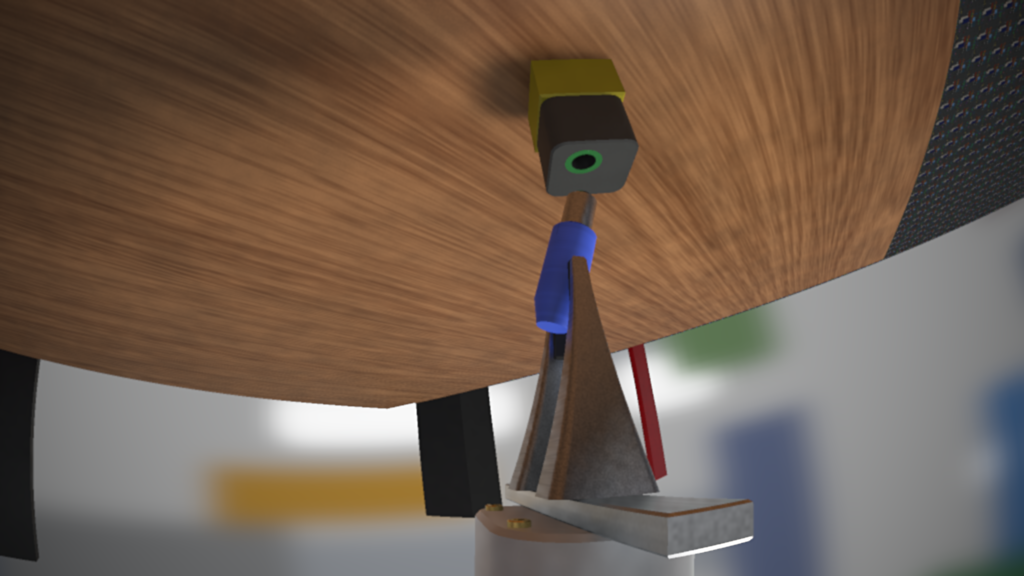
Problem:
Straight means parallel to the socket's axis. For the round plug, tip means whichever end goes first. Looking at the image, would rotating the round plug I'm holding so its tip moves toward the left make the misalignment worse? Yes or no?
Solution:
No

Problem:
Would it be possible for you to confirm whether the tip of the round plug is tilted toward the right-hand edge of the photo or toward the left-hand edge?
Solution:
It is tilted toward the right-hand edge.

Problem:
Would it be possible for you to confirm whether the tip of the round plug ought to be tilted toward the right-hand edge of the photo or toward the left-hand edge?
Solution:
It ought to be tilted toward the left-hand edge.

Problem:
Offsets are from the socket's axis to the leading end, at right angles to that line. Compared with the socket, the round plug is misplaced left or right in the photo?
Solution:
Left

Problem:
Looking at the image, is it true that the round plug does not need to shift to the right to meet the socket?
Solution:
No

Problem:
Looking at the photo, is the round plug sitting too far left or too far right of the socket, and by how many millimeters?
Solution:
Too far left, 3.4 mm

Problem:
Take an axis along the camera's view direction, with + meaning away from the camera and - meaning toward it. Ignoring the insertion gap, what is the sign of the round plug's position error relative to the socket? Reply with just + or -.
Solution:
-
